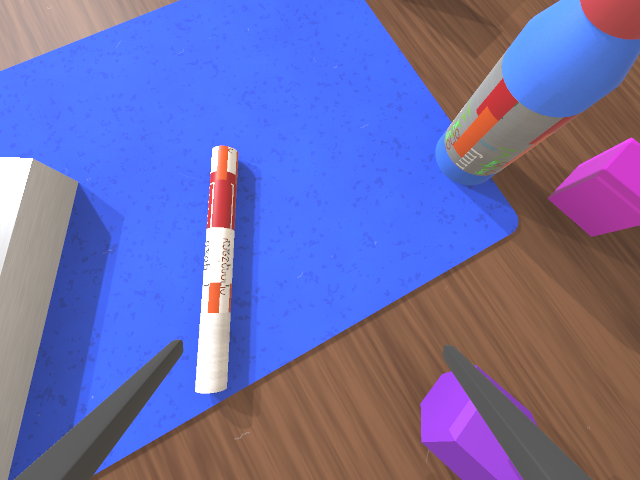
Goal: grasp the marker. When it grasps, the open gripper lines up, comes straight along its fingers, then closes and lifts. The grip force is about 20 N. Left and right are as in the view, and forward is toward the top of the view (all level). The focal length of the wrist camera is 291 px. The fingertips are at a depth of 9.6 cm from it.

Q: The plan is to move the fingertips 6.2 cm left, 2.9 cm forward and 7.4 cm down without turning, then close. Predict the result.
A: It's held firmly, and lifts cleanly.

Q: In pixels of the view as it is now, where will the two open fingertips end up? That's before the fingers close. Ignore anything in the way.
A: (137, 277) and (282, 280)

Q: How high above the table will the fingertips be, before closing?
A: 0.4 cm
